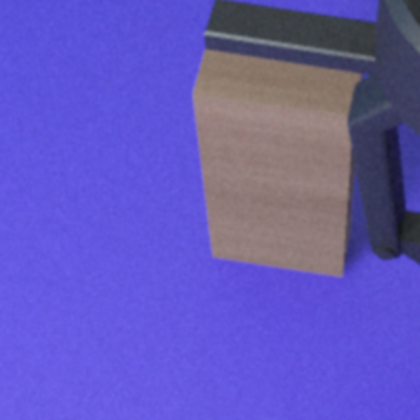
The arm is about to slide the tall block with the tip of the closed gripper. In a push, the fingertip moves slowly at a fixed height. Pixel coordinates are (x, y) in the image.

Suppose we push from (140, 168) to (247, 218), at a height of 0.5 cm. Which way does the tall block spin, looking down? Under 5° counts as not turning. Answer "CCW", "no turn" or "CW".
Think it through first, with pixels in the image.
In the image, it goes mostly right.
The center of mass is at (280, 169). Projected to the push's height, it's at (281, 236).
The push's line passes through the center of mass.
Pushing right, through the center of mass, slides it with almost no turn.
Answer: no turn
